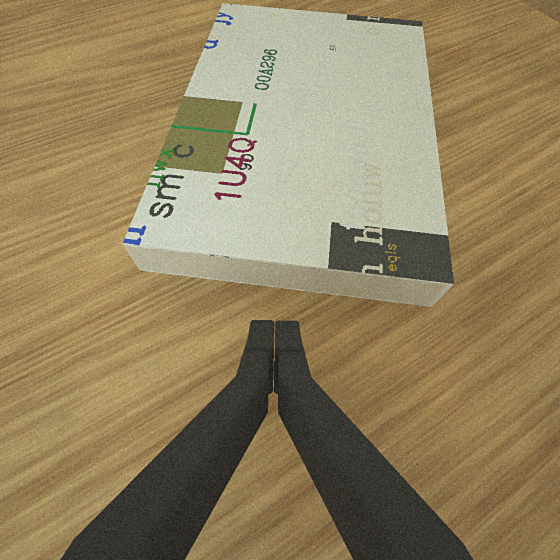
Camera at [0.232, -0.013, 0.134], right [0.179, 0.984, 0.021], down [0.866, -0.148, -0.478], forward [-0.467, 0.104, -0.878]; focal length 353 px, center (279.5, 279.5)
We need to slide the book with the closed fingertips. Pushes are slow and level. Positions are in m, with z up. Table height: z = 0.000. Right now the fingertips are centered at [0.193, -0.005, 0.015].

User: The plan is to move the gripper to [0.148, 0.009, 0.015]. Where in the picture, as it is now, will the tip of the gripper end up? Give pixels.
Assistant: [289, 233]

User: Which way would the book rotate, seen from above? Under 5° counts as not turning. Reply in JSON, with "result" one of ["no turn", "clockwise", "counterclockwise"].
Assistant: {"result": "no turn"}
